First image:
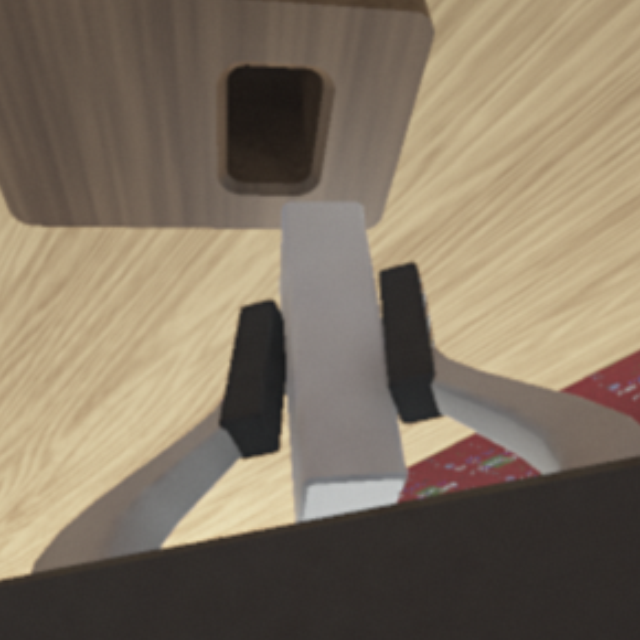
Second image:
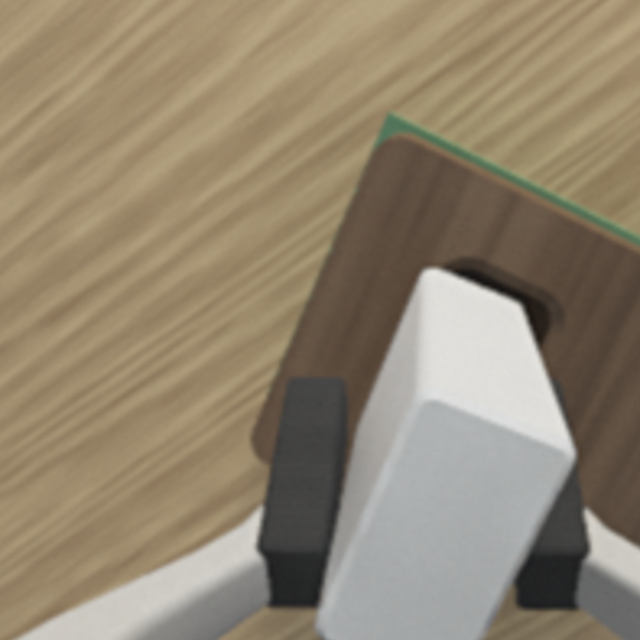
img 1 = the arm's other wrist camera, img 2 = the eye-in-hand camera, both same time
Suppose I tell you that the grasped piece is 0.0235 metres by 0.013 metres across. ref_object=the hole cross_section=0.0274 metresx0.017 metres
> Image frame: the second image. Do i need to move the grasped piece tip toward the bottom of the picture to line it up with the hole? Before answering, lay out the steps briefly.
Tip at (437, 373), hole at (467, 371)
Gap along the axis ≈ 23.8 mm
Pushed straight in, it lands at (436, 332)
Its miss has a component of 39.2 px toward the top of the picture
Scale that way ≈ 6.7 px/mm
Offset = 39.2 / 6.7 = 5.9 mm
So: yes
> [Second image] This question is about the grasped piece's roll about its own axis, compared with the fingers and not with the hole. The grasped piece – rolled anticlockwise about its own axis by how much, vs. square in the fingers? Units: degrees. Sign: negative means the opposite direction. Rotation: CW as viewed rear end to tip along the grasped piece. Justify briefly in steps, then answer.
Across its tip, its midline runs from (393, 355) to (481, 391)
Square in the fingers, that would run from (390, 372) to (485, 373)
So it's rolled about 22° clockwise
So: -22
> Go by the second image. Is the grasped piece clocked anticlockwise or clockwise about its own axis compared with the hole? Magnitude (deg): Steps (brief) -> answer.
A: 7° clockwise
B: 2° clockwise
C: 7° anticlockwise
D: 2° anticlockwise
Across its tip, its midline runs from (393, 355) to (481, 391)
Matched to the hole, that would run from (394, 353) to (480, 392)
So it's rolled about 2° anticlockwise
So: D
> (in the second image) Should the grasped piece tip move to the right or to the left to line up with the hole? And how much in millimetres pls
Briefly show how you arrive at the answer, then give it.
Tip at (437, 373), hole at (467, 371)
Gap along the axis ≈ 23.8 mm
Pushed straight in, it lands at (436, 332)
Its miss has a component of 31.4 px to the left
Scale that way ≈ 6.84 px/mm
Offset = 31.4 / 6.84 = 4.6 mm
So: right, 4.6 mm
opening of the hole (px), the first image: (272, 136)
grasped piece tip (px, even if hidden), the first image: (317, 248)
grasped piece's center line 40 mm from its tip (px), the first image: (341, 464)
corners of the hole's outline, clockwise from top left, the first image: (226, 70), (327, 75), (310, 190), (226, 188)
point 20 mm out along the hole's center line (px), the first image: (279, 218)
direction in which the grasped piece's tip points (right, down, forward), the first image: [-0.10, -0.83, 0.55]
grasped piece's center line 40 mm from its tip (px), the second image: (439, 510)
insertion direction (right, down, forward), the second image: [-0.01, -0.34, 0.94]
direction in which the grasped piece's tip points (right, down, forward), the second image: [-0.01, -0.37, 0.93]
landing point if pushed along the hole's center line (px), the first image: (306, 151)
